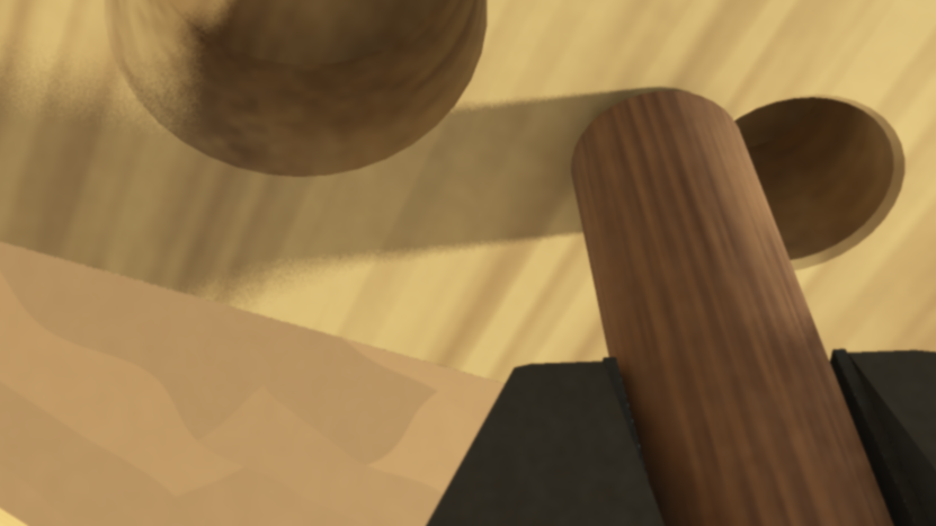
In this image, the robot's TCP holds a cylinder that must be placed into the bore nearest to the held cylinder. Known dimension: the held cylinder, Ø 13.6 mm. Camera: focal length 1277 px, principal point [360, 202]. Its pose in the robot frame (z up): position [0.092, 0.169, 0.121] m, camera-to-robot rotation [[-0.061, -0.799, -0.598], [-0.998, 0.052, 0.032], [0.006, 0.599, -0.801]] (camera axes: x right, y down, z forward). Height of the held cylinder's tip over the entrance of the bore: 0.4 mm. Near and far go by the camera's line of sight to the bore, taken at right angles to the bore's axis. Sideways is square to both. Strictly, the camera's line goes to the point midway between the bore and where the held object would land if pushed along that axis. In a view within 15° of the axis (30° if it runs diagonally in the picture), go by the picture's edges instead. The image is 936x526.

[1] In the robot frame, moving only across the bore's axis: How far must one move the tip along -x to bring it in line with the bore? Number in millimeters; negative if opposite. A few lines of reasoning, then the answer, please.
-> Move right ≈ 9.0 mm, along [0.39, -0.92, 0.00]
Move to the far side ≈ 7.9 mm, along [-0.92, -0.39, 0.00]
x: 9.0 × 0.39 + 7.9 × -0.92 = -3.8 mm
=> 3.8
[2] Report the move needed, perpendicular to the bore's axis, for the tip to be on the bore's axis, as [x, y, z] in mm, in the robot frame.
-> [-3.7, -11.3, 0.0]
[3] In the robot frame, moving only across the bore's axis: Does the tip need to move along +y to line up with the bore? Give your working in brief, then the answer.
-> Move right ≈ 9.0 mm, along [0.39, -0.92, 0.00]
Move to the far side ≈ 7.9 mm, along [-0.92, -0.39, 0.00]
y: 9.0 × -0.92 + 7.9 × -0.39 = -11.4 mm
=> No
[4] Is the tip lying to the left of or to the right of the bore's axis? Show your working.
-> Tip at [656, 161], bore at [791, 188]
Gap along the axis ≈ 0.4 mm
Pushed straight in, it lands at [655, 158]
Its miss has a component of 115.1 px left
Scale that way ≈ 12.81 px/mm
Offset = 115.1 / 12.81 = 9.0 mm
=> Left
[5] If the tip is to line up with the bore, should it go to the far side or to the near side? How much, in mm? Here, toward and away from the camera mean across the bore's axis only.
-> 7.9 mm to the far side
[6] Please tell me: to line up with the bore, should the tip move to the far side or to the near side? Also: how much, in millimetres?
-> 7.9 mm to the far side
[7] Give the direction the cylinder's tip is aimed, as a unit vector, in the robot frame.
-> [0.04, -0.01, -1.00]
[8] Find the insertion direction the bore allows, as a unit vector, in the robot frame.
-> [0.00, 0.00, -1.00]
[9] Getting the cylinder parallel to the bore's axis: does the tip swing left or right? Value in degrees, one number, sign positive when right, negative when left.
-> -1
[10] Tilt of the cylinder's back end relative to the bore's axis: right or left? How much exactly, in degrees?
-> 1° left
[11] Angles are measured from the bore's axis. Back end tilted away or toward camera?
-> away
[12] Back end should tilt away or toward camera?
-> toward
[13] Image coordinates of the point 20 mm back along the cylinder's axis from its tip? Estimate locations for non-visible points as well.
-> [708, 339]
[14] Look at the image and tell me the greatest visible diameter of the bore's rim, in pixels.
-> 214
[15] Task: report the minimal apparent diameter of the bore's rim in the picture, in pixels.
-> 156
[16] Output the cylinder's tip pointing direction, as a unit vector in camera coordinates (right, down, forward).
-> [0.00, -0.63, 0.78]
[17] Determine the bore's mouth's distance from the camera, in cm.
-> 11.0 cm
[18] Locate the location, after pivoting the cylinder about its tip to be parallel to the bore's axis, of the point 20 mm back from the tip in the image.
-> [713, 331]
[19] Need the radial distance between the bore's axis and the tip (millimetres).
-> 11.9
